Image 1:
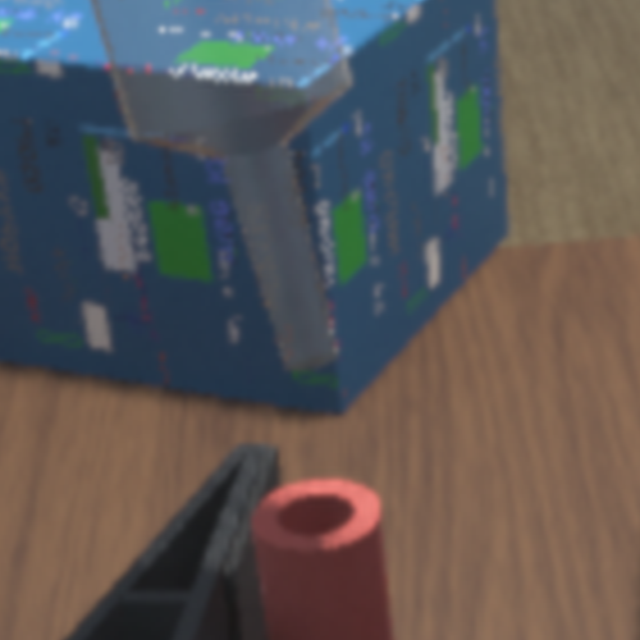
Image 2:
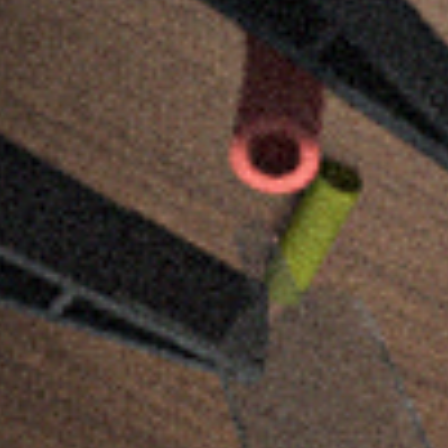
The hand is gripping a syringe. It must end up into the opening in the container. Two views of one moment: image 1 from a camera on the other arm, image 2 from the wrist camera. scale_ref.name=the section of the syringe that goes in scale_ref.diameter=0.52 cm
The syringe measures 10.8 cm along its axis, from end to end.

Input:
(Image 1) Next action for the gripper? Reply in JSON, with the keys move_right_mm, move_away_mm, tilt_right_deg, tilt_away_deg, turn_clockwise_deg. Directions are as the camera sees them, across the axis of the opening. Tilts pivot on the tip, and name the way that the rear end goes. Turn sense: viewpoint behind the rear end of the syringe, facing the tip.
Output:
{"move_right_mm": -1.2, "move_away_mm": 0.7, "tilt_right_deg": 8, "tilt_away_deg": -16, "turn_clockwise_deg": 0}
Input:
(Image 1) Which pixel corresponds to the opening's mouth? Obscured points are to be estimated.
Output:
[316, 514]
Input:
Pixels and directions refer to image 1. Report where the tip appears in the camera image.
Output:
[313, 362]
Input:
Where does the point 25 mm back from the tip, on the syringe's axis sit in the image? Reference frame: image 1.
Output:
[223, 42]
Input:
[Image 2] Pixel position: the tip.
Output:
[253, 234]
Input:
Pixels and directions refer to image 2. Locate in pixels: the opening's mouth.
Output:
[274, 155]
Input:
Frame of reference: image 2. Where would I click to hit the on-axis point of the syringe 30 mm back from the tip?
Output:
[325, 420]
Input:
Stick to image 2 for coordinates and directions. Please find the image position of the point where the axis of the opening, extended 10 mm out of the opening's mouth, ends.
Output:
[267, 206]
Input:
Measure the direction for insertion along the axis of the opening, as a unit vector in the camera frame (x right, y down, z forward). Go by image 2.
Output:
[-0.01, -0.68, 0.74]
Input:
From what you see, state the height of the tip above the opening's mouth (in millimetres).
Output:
14.3 mm
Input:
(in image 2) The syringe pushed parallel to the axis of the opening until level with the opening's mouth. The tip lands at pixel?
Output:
[264, 160]
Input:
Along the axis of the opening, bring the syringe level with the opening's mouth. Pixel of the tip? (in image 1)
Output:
[331, 516]
